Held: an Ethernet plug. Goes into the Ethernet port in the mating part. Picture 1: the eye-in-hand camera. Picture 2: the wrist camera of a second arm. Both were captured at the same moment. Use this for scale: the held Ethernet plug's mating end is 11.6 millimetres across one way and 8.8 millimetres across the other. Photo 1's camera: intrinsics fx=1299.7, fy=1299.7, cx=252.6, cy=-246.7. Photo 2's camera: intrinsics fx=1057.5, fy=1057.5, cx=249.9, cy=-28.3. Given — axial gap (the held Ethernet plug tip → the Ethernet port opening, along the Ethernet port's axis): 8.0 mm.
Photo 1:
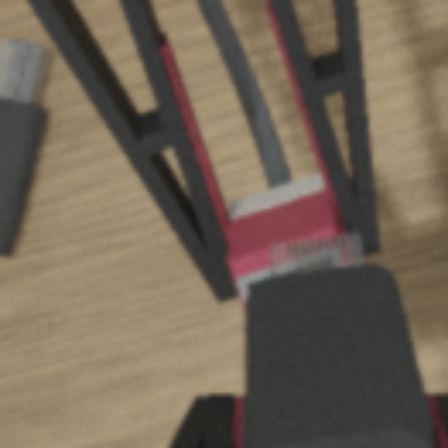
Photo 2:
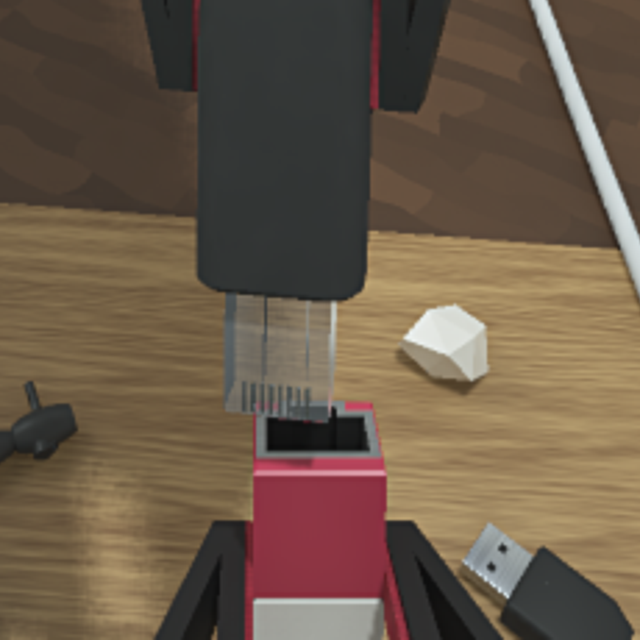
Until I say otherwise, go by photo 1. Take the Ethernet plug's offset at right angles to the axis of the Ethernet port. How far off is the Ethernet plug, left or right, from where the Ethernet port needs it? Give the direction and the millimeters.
3 mm right

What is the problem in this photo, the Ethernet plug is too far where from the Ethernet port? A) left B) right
B

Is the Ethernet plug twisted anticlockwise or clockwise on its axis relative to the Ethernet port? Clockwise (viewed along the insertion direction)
clockwise

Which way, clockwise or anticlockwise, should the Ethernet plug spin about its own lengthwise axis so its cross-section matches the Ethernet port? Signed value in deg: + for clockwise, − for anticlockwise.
-10

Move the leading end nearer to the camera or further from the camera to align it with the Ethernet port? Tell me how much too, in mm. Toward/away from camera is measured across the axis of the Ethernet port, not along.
further, 7 mm

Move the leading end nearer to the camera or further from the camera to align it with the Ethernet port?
further

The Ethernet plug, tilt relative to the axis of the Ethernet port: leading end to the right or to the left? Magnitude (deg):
right, 1 degree
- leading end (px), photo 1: [318, 262]
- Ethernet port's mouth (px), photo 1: [297, 295]
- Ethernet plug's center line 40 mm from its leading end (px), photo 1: [337, 428]
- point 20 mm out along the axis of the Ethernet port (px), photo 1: [304, 364]
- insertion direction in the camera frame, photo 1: [-0.01, 0.00, 1.00]
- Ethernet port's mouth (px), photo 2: [316, 434]
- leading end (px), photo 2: [279, 402]
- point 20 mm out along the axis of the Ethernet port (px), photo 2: [317, 277]
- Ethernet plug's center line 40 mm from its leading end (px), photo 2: [286, 55]
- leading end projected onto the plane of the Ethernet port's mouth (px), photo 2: [279, 467]
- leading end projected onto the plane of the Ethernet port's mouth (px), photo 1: [314, 239]
